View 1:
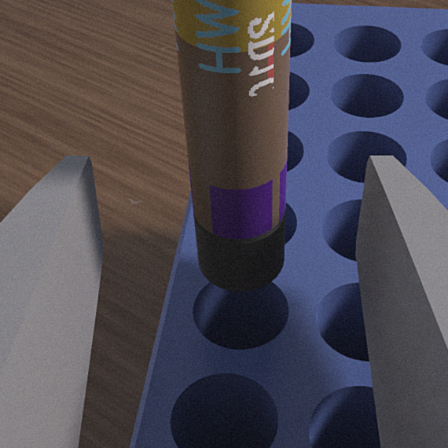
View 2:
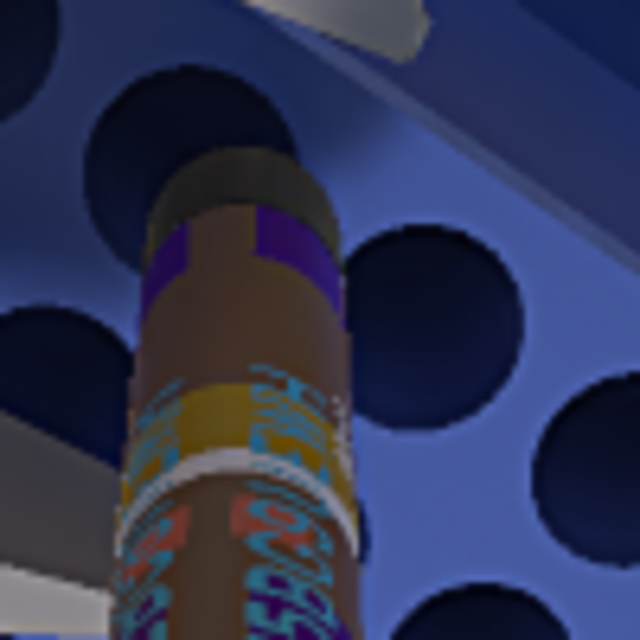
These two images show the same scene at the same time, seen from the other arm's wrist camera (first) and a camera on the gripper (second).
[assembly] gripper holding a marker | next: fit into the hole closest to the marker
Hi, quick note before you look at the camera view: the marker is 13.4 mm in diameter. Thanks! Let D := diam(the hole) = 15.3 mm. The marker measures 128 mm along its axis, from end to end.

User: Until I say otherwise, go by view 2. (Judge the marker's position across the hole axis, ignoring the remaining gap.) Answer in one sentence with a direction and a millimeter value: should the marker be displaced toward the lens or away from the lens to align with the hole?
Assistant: It should be displaced 2.0 mm toward the lens.
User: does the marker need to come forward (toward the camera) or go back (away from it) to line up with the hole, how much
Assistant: forward, 2.0 mm
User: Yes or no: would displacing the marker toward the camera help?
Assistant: Yes
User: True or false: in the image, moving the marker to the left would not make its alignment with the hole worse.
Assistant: True
